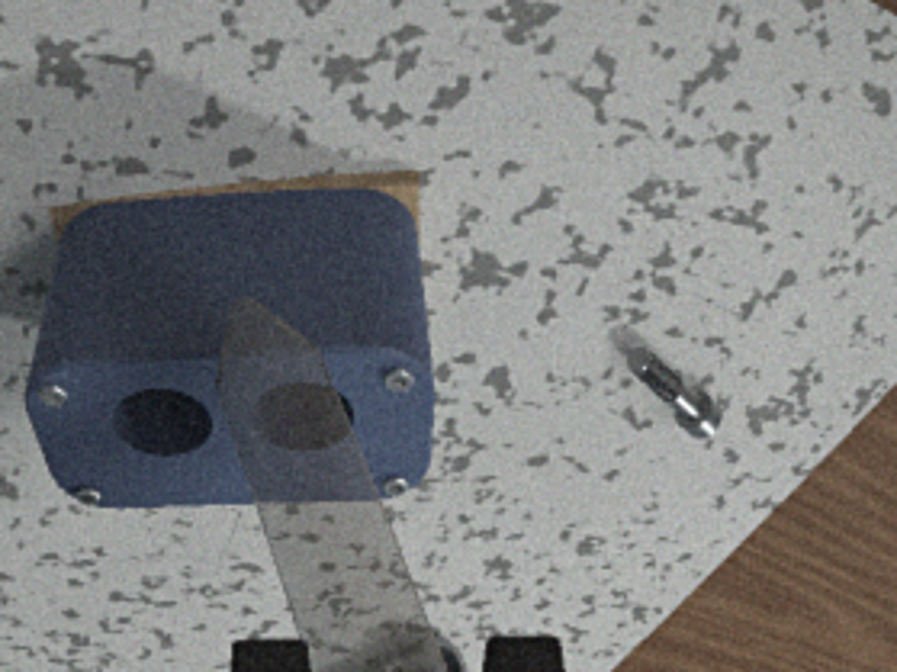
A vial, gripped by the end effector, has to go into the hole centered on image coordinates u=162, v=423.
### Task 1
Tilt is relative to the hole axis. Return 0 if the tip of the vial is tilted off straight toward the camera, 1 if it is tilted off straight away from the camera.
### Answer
0
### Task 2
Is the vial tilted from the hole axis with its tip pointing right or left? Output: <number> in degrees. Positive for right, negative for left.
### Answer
-18
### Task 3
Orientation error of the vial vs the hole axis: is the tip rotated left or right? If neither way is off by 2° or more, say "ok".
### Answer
left
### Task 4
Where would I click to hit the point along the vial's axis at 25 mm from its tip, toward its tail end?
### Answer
(299, 453)
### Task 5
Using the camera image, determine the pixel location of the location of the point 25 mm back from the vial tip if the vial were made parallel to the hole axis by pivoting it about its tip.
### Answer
(235, 450)
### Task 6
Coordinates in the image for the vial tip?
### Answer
(243, 306)
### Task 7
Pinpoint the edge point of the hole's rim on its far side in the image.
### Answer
(160, 455)
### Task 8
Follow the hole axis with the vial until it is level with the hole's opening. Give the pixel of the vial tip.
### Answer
(243, 295)
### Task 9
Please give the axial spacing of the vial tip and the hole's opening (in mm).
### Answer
2.4 mm
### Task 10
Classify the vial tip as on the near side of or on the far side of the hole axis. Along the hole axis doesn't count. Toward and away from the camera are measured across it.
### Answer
near side
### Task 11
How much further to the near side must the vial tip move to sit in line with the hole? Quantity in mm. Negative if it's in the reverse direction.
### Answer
-27.0
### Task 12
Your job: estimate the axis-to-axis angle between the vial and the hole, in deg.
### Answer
18°
